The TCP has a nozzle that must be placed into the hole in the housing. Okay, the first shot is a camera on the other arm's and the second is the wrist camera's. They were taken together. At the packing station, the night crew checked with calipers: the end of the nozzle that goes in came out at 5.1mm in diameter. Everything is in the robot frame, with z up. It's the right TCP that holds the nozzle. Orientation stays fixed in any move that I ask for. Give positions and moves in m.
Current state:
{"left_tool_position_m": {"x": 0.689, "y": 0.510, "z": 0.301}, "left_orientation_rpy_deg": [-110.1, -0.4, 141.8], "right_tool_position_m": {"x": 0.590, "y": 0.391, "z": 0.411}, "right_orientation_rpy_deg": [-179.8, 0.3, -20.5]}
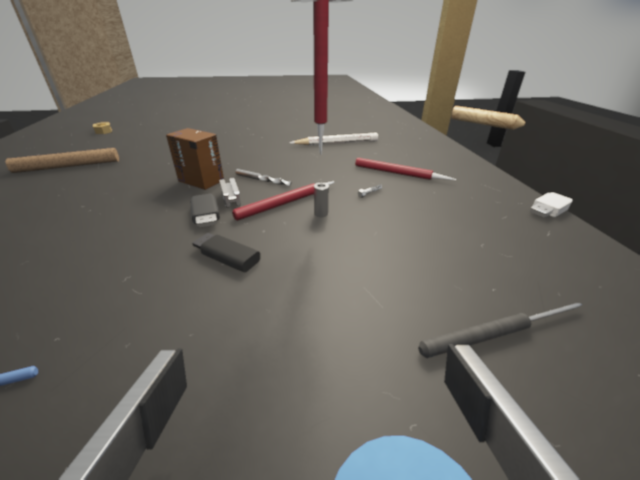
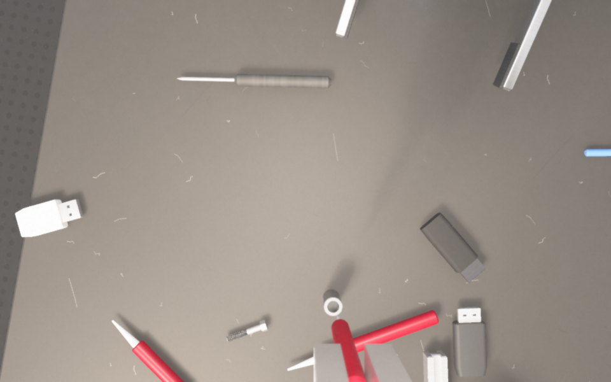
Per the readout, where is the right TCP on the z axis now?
0.411
